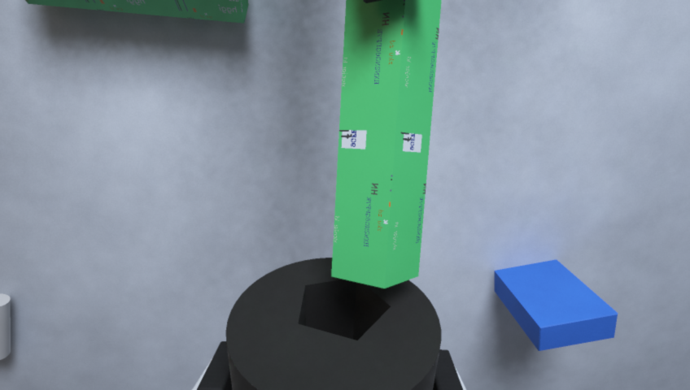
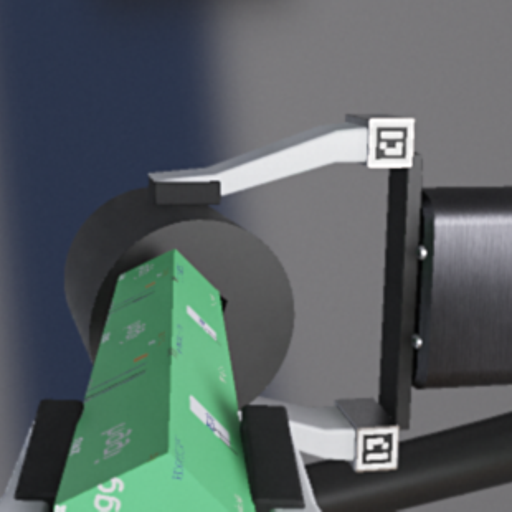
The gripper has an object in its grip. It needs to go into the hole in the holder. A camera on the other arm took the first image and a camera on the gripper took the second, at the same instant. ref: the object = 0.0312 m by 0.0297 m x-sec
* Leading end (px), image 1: x=372, y=271
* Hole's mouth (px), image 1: x=341, y=304
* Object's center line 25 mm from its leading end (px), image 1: x=376, y=203
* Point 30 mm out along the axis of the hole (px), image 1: x=344, y=230
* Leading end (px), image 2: x=166, y=299
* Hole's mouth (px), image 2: x=180, y=320
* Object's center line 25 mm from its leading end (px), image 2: x=164, y=328
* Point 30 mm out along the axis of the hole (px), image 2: x=209, y=357
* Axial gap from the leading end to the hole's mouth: 9.3 mm
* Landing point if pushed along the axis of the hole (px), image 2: x=158, y=290
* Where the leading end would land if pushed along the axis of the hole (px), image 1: x=370, y=292

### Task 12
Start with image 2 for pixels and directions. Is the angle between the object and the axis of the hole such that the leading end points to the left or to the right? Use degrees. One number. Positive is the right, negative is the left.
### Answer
17

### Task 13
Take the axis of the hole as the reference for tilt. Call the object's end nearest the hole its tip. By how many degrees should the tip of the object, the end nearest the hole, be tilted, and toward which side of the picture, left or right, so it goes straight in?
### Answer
17° to the left

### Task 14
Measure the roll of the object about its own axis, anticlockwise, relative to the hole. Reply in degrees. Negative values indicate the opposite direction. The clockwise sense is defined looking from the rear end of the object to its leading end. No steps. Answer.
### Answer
-8

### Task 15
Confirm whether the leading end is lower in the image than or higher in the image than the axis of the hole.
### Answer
Higher

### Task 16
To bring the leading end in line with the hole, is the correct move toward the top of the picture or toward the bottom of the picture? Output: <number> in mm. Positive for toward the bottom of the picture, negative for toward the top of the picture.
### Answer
10.8

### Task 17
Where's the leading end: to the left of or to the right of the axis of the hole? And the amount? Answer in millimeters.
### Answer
7.2 mm left

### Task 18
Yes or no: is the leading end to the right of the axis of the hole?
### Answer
No
